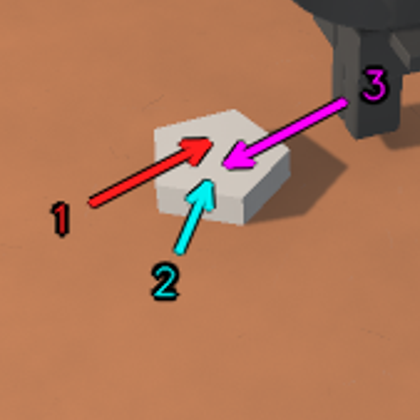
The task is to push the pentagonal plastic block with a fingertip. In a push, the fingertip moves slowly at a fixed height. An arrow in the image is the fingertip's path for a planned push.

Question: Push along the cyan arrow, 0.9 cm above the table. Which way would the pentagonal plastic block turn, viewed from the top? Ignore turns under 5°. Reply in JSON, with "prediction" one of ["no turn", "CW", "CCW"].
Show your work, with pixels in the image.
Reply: The push goes from (179, 250) to (207, 184).
In the image, it goes mostly up.
The center of mass is at (216, 166).
The push's line passes through the center of mass.
Pushing up, through the center of mass, slides it with almost no turn.
Answer: {"prediction": "no turn"}
